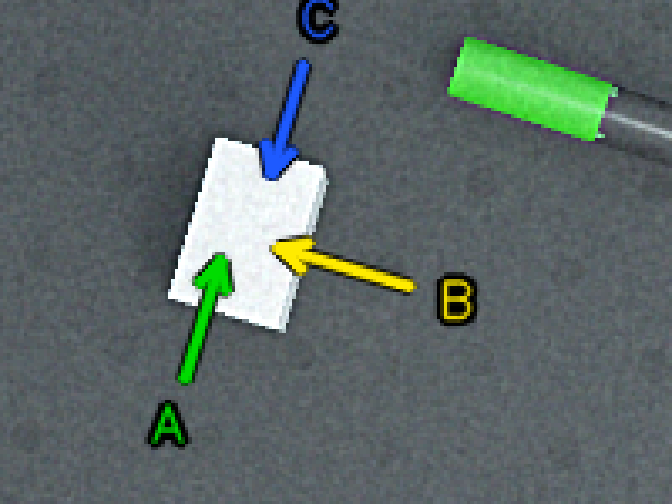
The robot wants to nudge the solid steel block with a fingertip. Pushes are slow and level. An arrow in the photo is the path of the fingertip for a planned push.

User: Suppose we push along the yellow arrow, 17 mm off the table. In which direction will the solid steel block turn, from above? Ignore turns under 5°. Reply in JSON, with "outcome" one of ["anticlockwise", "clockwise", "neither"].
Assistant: {"outcome": "neither"}

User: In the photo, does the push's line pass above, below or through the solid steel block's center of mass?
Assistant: Through it

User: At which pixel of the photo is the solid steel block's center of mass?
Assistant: [251, 237]
